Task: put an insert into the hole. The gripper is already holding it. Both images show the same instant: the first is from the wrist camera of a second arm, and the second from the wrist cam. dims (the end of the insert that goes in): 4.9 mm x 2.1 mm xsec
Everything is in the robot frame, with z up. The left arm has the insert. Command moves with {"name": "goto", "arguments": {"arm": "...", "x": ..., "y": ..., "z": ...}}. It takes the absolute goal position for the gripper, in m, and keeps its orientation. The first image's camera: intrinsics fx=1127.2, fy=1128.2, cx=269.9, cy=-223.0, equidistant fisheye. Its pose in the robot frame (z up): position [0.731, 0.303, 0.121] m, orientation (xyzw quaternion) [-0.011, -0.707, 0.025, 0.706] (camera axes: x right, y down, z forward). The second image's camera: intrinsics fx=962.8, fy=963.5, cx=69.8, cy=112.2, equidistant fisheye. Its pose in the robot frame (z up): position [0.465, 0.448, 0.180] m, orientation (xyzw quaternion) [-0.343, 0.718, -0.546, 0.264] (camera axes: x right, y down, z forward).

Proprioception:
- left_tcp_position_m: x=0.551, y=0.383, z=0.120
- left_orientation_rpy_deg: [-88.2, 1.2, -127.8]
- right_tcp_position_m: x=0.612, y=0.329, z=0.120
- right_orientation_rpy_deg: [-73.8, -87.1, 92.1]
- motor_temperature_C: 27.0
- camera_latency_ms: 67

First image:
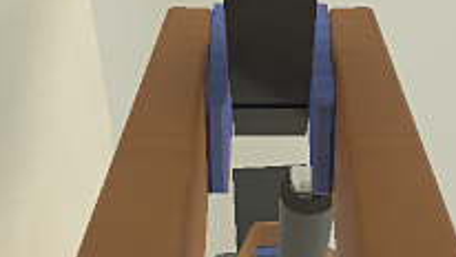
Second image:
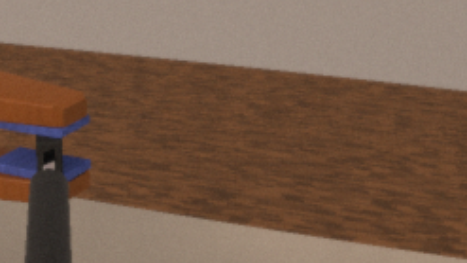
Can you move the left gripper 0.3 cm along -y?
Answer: {"name": "goto", "arguments": {"arm": "left", "x": 0.551, "y": 0.380, "z": 0.120}}
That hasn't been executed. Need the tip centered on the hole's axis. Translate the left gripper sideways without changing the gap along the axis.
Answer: {"name": "goto", "arguments": {"arm": "left", "x": 0.551, "y": 0.383, "z": 0.115}}
